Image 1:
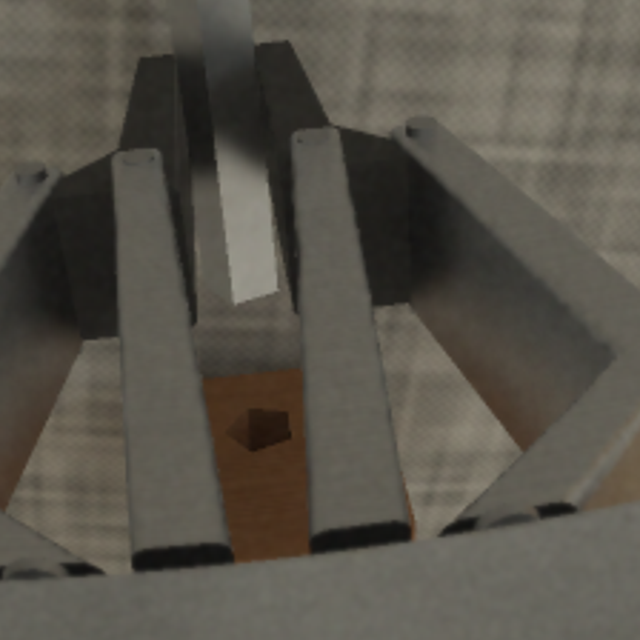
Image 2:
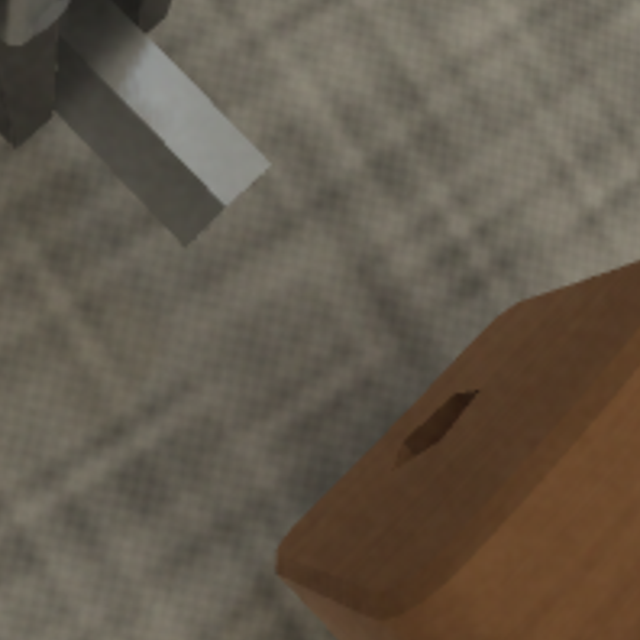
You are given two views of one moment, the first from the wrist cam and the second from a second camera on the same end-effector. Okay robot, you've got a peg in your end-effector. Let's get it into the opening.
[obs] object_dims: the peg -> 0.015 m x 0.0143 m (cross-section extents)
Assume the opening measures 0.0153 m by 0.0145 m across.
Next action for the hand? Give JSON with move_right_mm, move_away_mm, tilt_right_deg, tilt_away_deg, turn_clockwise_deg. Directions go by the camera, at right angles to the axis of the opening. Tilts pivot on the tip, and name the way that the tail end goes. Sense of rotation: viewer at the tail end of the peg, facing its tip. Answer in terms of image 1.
{"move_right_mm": 0.0, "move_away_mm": 0.0, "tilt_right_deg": 0, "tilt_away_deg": 0, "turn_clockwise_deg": 0}
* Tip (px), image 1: [244, 282]
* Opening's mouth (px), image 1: [260, 428]
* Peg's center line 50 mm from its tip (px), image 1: [216, 44]
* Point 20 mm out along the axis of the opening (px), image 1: [252, 356]
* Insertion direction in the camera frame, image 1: [0.12, 0.90, 0.42]
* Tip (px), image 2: [229, 206]
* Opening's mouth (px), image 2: [433, 427]
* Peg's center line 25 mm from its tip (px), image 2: [94, 66]
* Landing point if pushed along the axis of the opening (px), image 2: [433, 427]
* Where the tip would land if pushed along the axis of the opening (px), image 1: [260, 428]
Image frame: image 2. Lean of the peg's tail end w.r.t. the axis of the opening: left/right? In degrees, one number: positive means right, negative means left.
0
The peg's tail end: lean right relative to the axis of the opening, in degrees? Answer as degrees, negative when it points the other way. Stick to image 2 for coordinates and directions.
0
